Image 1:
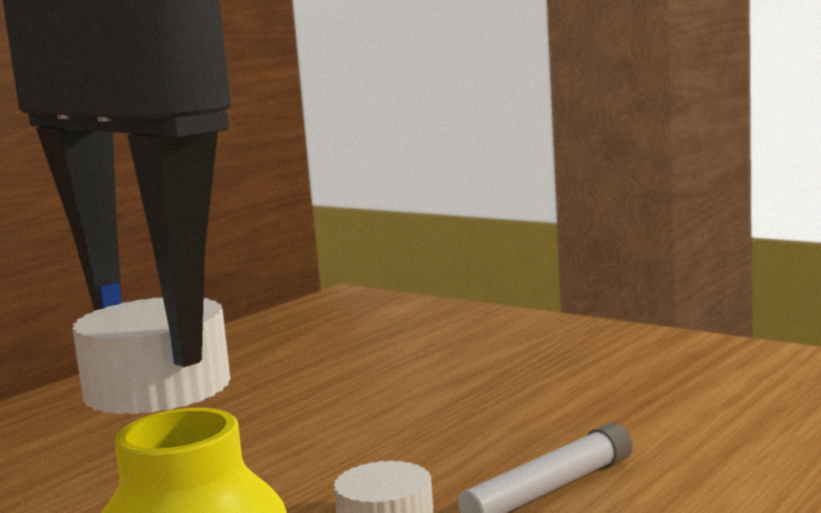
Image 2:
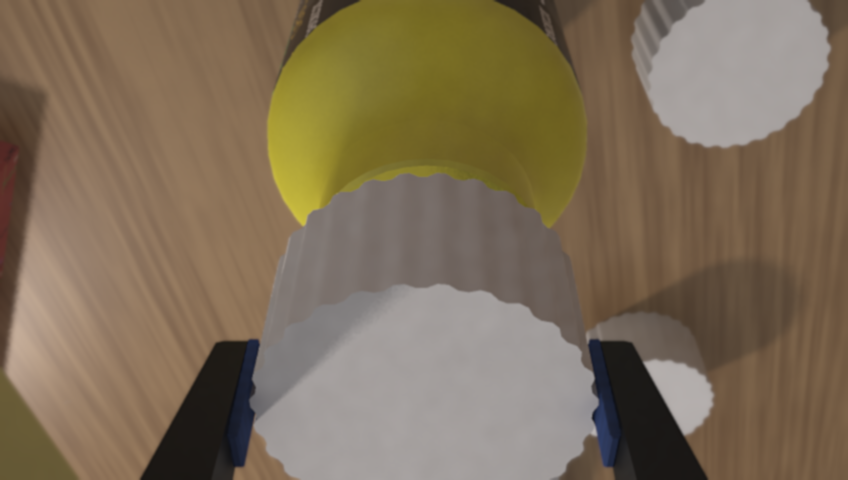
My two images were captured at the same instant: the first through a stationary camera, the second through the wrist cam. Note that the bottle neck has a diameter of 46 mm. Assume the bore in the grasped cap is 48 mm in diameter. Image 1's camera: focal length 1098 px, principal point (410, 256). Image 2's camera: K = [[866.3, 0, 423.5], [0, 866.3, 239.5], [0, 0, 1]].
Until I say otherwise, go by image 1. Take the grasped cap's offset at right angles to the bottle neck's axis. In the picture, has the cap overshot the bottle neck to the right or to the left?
It has overshot to the left.

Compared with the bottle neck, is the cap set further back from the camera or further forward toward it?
Further forward
